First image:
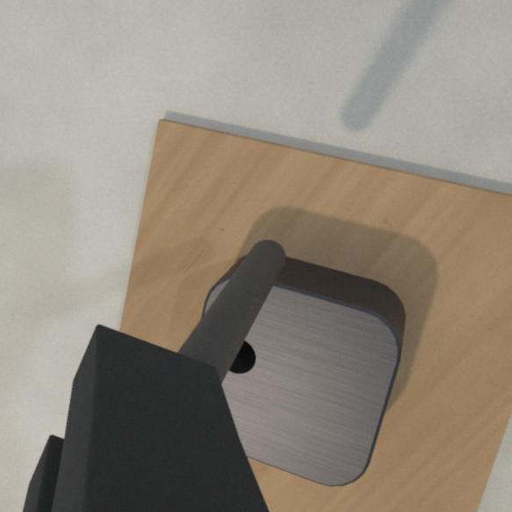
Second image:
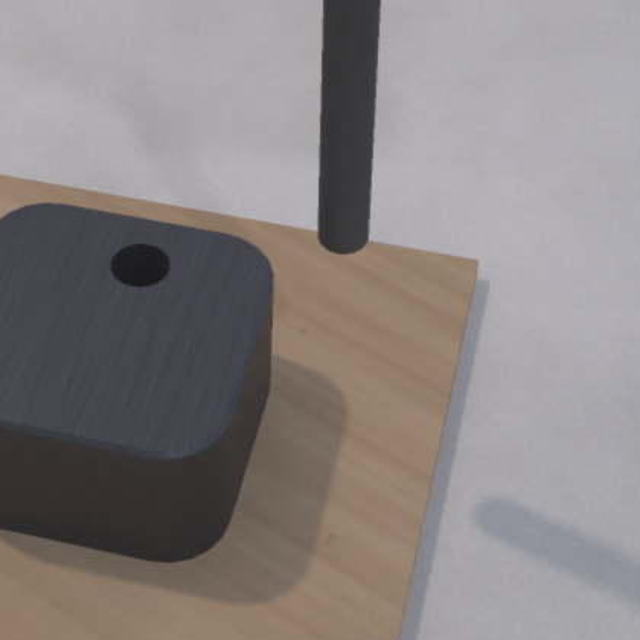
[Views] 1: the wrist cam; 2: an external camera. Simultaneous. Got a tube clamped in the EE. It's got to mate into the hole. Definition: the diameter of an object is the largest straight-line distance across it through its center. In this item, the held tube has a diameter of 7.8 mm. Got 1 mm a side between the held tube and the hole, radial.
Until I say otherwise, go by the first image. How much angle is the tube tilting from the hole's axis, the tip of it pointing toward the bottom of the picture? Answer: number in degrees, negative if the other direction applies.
-1
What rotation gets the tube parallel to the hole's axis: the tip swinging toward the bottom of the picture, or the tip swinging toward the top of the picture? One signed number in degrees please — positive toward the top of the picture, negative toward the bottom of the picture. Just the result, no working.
-1
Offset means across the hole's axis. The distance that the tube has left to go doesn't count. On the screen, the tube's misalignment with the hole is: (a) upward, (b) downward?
(a) upward
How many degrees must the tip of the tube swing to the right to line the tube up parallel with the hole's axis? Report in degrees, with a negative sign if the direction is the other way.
2
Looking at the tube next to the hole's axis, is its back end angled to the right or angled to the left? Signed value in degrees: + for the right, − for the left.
2
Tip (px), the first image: x=267, y=256
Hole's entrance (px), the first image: x=237, y=355
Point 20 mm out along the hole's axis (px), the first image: x=217, y=385
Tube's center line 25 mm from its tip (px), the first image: x=247, y=289
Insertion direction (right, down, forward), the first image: [0.43, -0.18, 0.89]
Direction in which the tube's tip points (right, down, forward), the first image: [0.39, -0.21, 0.90]
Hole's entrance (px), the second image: x=140, y=265
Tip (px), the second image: x=343, y=235
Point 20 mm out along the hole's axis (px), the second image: x=137, y=176
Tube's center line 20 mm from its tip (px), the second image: x=346, y=141
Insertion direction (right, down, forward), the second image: [0.01, 0.74, 0.67]
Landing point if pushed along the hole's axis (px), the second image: x=337, y=323
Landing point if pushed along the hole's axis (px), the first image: x=283, y=238
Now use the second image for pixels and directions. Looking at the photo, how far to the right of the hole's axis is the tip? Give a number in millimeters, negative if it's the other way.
31.8
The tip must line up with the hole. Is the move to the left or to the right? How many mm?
31.8 mm left
